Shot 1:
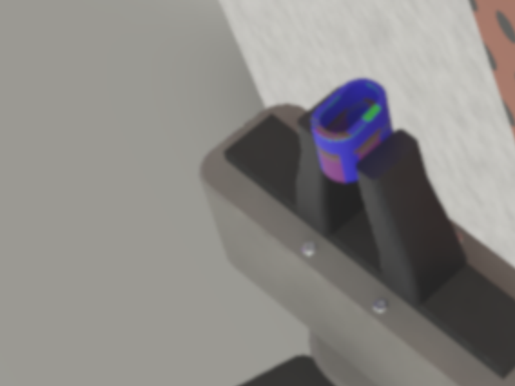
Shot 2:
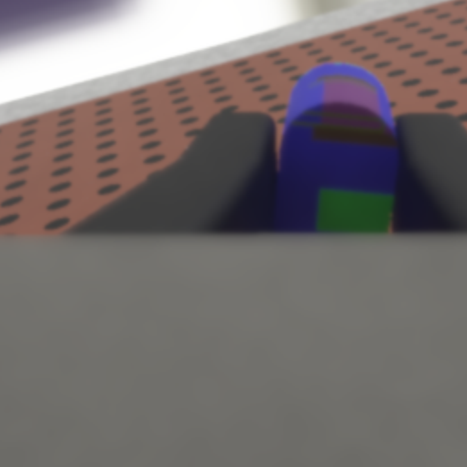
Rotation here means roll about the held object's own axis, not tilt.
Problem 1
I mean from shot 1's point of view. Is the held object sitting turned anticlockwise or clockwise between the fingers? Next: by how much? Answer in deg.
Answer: 5.5° anticlockwise

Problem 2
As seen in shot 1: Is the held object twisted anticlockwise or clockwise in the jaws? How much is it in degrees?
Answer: 5.5° anticlockwise

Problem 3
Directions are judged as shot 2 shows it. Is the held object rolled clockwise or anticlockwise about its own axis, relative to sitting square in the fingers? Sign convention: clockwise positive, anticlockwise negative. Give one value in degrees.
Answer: 5.5

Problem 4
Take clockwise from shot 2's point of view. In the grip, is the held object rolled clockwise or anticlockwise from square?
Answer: Clockwise
